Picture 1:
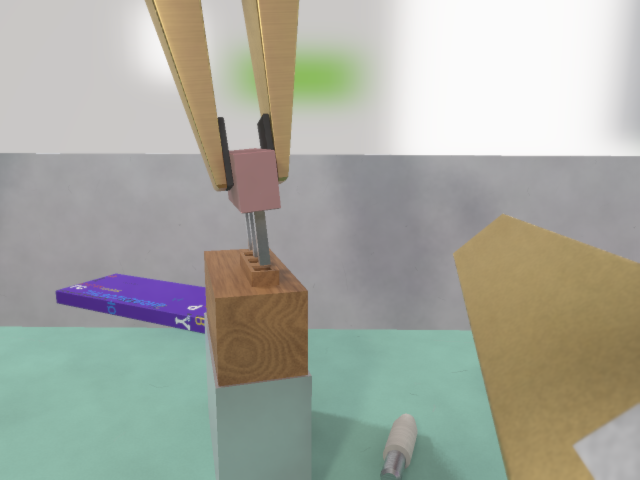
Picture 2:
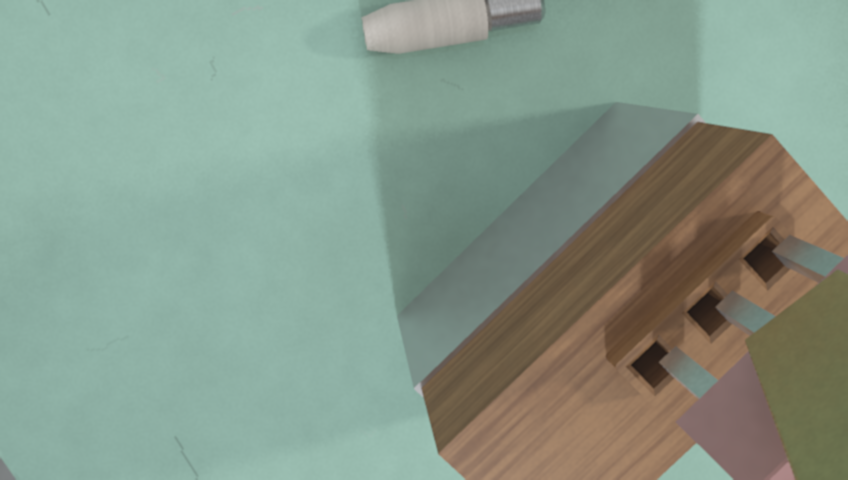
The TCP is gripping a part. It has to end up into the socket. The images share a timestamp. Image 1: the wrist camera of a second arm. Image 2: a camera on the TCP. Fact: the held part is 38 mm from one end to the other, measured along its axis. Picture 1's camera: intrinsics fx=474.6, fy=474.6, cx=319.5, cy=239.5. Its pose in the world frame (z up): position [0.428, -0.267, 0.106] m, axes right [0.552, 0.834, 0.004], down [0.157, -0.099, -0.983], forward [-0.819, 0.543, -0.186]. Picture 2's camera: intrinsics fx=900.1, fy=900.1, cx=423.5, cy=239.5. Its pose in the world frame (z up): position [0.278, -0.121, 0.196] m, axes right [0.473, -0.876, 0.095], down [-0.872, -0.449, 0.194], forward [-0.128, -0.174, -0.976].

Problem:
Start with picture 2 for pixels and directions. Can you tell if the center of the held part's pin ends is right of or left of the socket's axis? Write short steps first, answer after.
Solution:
Leading end at (730, 306), socket at (713, 312)
Gap along the axis ≈ 2.3 mm
Pushed straight in, it lands at (724, 302)
Its miss has a component of 10.6 px right
Scale that way ≈ 6.21 px/mm
Offset = 10.6 / 6.21 = 1.7 mm
Answer: Right
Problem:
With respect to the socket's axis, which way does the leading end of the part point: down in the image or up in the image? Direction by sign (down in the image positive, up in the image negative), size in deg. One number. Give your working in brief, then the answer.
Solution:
Leading end at (730, 306)
10 mm back along its center line: (766, 328)
If it were straight, that would be at (760, 325)
The difference has a component of 3.9 px down in the image
At about 6.78 px/mm, that's 3.9 / 6.78 = 0.6 mm
Its rear end leans asin(0.6 / 10) = 3° that way, so its leading end points up in the image
Answer: -3
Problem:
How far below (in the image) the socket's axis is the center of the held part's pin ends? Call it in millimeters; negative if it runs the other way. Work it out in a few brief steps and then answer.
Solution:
Leading end at (730, 306), socket at (713, 312)
Gap along the axis ≈ 2.3 mm
Pushed straight in, it lands at (724, 302)
Its miss has a component of 10.2 px up in the image
Scale that way ≈ 6.22 px/mm
Offset = 10.2 / 6.22 = 1.6 mm
Answer: -1.6
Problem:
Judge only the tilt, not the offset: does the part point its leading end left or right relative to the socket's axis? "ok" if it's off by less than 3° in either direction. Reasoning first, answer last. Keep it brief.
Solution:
Leading end at (730, 306)
10 mm back along its center line: (766, 328)
If it were straight, that would be at (760, 325)
The difference has a component of 5.7 px right
At about 6.75 px/mm, that's 5.7 / 6.75 = 0.8 mm
Its rear end leans asin(0.8 / 10) = 5° that way, so its leading end points left
Answer: Left
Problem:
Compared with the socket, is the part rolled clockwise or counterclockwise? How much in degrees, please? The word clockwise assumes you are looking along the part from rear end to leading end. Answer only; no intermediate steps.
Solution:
0°
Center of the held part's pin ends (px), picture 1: (258, 255)
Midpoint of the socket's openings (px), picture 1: (258, 260)
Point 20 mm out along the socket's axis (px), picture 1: (256, 207)
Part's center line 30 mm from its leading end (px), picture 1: (249, 174)
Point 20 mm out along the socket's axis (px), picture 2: (774, 353)
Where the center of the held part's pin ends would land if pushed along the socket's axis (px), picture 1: (258, 261)
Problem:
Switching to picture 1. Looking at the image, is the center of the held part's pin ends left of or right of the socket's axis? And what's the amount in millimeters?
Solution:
Right, 0.3 mm
